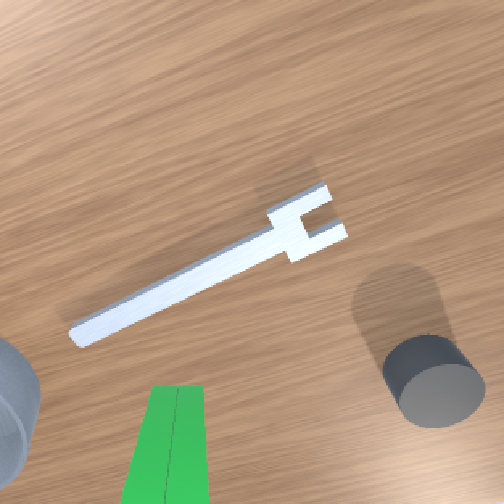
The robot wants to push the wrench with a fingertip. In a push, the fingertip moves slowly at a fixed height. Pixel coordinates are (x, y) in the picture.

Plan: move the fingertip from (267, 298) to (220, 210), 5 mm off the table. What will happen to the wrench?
It slides, and turns counterclockwise by about 25° (seen from above).
